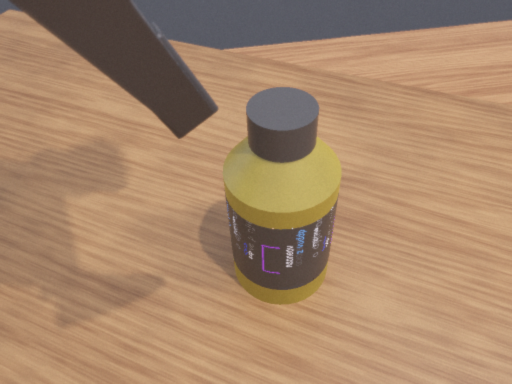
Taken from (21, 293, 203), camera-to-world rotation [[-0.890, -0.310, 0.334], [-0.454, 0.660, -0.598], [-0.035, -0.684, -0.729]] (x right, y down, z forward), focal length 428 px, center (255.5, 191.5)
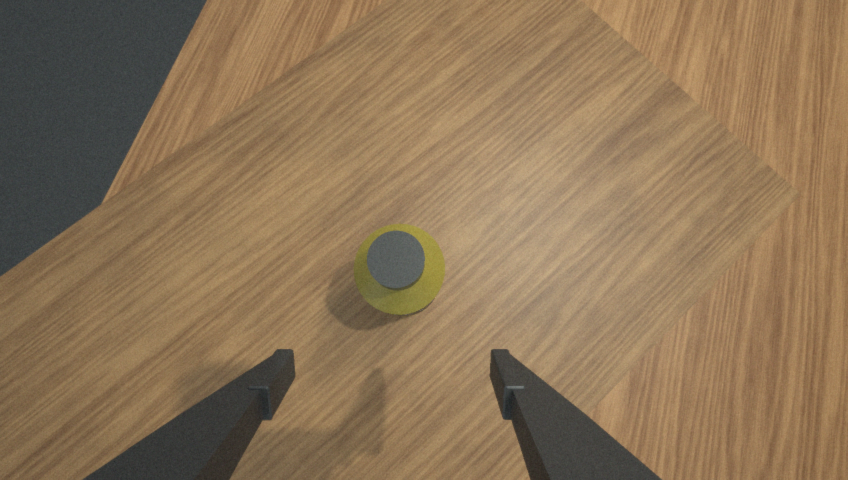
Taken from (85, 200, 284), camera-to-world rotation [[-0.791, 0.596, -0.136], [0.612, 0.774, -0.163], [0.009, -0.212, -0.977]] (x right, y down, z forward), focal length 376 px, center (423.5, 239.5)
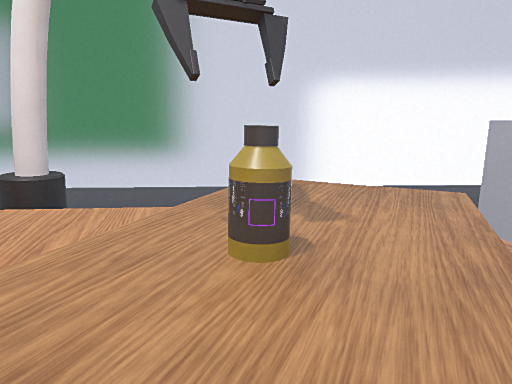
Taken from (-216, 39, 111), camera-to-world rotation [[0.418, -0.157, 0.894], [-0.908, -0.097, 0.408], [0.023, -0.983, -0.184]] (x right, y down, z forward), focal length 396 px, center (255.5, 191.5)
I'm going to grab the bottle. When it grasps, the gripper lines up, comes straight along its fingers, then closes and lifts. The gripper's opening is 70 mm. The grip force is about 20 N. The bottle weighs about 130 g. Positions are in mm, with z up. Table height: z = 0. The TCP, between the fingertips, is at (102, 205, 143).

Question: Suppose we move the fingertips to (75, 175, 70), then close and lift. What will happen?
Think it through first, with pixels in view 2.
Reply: Open fingertips: (347, 275) and (470, 275)
Their height above the table: 70 mm
Way in: clear.
The fingers overlap it by 32 mm from their tips.
Width at the pads: 51 mm
Once gripped, the pads press on it head-on.
Weight: about 130 g
Center of mass: (401, 274)
The pads can hold that.
Answer: It's held firmly, and lifts cleanly.
